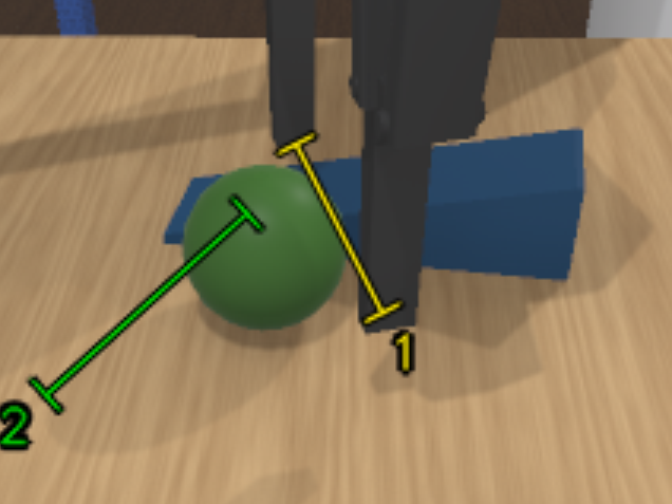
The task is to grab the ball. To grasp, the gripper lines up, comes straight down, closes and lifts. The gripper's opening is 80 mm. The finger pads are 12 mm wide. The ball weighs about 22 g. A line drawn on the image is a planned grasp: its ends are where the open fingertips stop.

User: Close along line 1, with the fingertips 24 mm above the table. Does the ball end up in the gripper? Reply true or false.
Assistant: false
